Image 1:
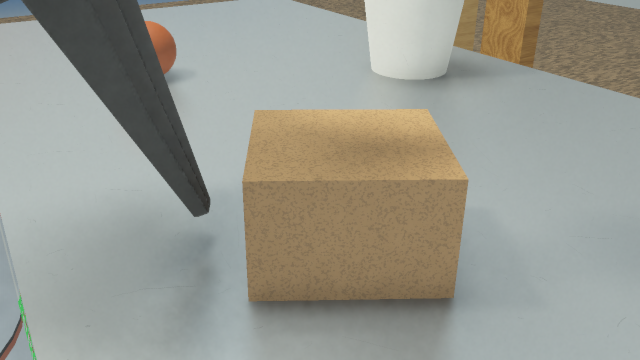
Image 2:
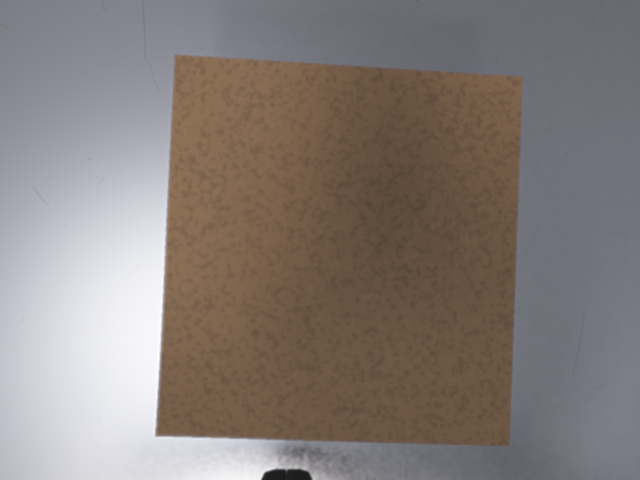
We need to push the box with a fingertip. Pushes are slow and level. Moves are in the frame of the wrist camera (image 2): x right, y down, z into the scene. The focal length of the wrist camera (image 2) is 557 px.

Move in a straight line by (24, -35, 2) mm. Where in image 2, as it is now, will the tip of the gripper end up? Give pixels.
(377, 337)

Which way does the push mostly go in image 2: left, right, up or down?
up

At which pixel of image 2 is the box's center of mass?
(333, 252)

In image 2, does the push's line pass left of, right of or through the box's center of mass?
Right of it

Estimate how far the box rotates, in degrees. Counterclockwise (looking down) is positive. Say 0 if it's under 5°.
14

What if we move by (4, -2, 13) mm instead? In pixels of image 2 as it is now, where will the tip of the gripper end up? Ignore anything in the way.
(303, 449)
